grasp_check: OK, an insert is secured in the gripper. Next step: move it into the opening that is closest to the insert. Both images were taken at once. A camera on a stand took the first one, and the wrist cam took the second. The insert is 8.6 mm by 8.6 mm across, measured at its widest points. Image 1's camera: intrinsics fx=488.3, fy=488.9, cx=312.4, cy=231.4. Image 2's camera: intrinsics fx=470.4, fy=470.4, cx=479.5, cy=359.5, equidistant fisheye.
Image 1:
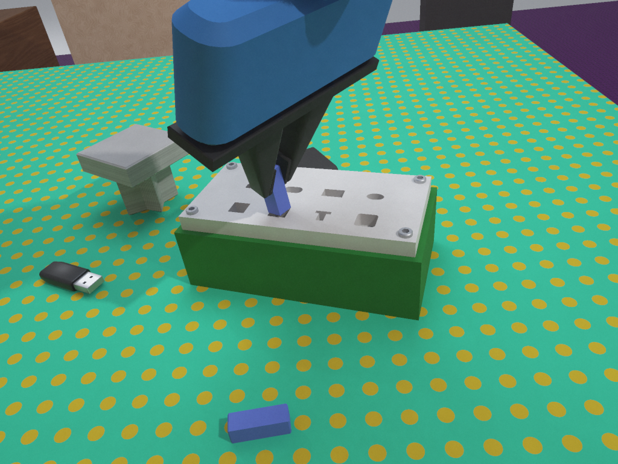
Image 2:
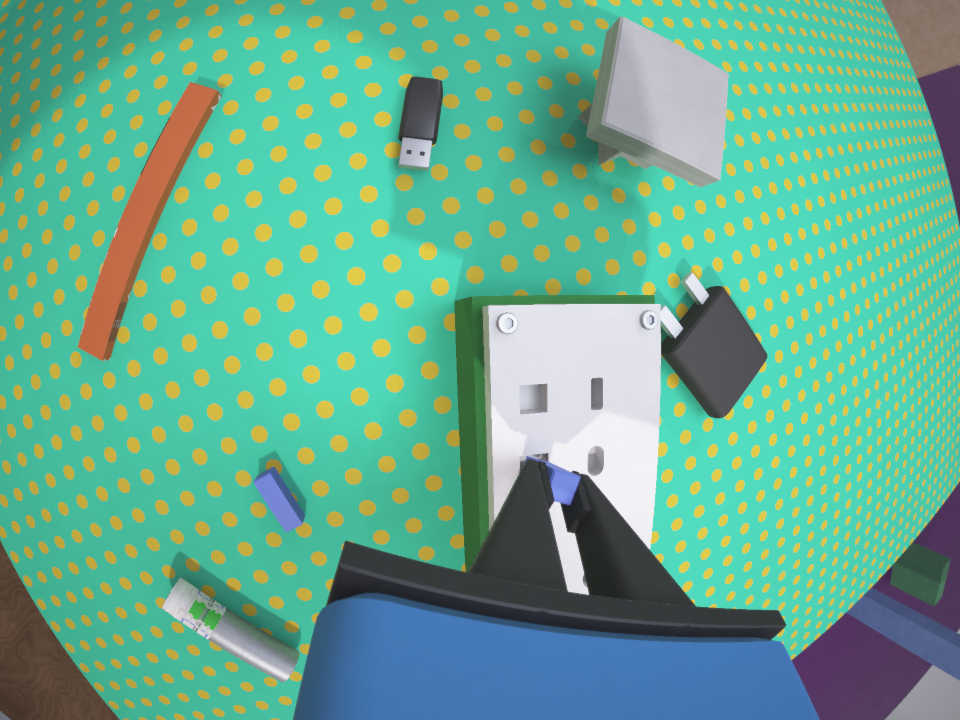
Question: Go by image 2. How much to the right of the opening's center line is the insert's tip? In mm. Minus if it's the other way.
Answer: -0.3

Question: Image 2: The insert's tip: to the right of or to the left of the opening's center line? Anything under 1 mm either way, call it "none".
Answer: none

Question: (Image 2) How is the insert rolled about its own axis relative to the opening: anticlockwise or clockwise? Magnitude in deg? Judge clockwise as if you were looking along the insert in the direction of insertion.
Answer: 21 degrees clockwise

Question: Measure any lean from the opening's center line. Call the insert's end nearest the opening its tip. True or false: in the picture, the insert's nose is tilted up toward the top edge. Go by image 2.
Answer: False

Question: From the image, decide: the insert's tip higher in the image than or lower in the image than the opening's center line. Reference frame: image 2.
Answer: lower

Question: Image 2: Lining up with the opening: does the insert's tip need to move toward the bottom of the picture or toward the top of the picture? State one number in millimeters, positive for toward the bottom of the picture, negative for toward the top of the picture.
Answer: -0.6

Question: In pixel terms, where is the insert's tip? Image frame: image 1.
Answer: (279, 210)

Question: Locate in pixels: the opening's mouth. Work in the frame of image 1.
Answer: (279, 211)

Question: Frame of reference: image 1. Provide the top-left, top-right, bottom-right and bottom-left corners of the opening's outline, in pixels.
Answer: (273, 205), (291, 207), (284, 217), (267, 215)

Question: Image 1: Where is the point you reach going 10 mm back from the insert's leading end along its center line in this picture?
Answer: (275, 194)

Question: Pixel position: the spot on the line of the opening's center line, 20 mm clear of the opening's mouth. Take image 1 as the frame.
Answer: (273, 178)

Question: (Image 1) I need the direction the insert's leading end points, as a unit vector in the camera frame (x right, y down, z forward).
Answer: [0.21, 0.82, 0.53]

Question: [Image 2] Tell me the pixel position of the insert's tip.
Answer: (534, 471)

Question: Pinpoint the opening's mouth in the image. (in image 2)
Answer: (534, 468)

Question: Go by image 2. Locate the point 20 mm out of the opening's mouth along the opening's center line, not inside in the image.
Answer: (555, 489)

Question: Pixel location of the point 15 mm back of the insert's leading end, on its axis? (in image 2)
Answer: (550, 480)

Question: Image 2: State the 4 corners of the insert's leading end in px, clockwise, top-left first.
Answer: (527, 457), (548, 463), (540, 485), (520, 479)

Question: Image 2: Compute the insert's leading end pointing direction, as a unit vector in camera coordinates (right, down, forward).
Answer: [-0.20, 0.04, 0.98]

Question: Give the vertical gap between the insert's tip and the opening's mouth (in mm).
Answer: 0.8

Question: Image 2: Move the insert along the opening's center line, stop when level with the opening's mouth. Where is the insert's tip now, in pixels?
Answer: (533, 470)

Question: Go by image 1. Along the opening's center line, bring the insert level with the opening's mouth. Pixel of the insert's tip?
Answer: (280, 211)
